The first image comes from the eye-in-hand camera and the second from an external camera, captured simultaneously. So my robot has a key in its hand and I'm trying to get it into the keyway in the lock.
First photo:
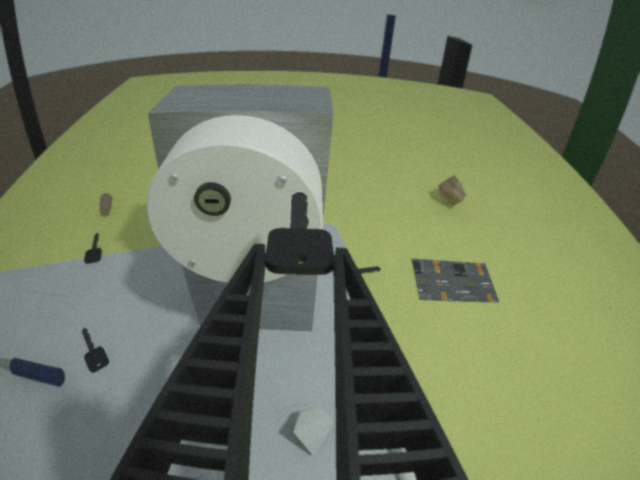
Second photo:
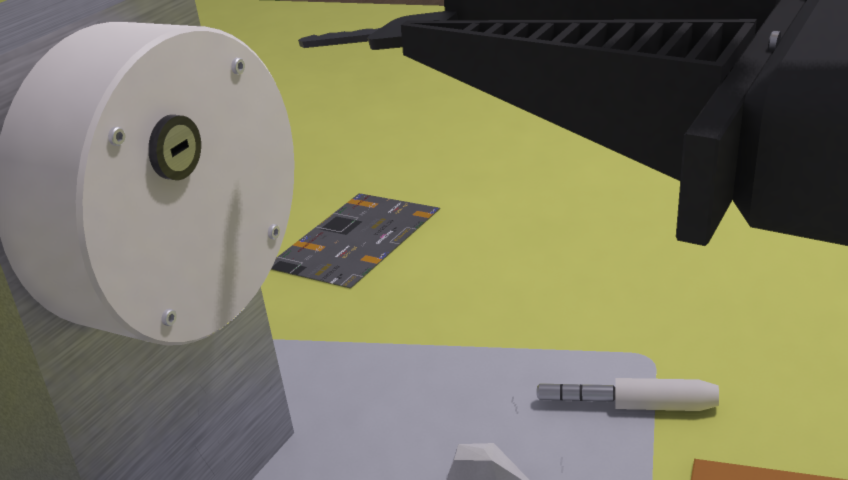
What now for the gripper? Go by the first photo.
Swing the key's tail end 8° further from the camera, pivoting on its tip. Shift the key 35.3 mm to the left and 24.7 mm further from the camera. Then slide it straight in.
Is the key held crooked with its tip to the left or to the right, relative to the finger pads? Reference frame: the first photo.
left
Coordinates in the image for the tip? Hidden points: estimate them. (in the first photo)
[299, 194]
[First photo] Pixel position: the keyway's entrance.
[211, 201]
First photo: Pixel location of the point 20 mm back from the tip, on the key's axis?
[299, 220]
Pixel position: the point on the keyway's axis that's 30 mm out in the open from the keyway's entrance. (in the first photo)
[196, 246]
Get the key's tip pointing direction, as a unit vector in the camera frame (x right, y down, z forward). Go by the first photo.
[-0.05, -0.56, 0.82]
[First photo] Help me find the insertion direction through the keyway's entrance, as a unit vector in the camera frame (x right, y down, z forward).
[-0.02, -0.67, 0.74]
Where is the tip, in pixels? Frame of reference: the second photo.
[300, 42]
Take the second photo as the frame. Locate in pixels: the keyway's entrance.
[179, 148]
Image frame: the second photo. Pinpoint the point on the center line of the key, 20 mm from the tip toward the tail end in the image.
[360, 35]
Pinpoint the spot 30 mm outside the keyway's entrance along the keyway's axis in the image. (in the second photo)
[271, 160]
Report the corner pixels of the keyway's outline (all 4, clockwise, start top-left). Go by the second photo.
[169, 149], [186, 138], [189, 146], [172, 157]
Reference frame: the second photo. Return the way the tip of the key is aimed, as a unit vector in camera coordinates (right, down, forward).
[-0.86, -0.01, 0.51]
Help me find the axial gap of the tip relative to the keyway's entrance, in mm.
15.2
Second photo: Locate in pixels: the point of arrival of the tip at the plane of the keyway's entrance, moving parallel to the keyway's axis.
[257, 39]
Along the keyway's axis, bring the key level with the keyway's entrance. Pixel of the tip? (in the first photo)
[300, 173]
